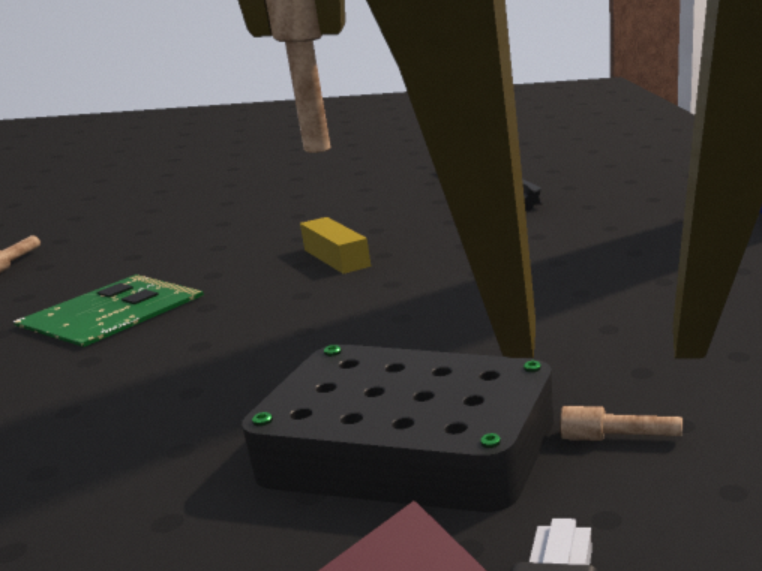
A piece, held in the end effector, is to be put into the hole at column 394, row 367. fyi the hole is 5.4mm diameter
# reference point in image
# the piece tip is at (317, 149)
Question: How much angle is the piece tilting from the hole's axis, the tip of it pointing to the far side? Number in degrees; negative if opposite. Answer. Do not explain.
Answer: +1.0
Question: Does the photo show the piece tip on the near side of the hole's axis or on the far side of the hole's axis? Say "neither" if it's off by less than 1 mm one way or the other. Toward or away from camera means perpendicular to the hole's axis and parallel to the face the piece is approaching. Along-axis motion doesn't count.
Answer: Near side
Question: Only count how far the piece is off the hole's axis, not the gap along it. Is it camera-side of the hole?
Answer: Yes.
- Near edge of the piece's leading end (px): (317, 153)
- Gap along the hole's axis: 69.6 mm
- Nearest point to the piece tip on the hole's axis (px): (358, 110)
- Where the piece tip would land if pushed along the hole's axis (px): (366, 441)
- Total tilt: 1.0°
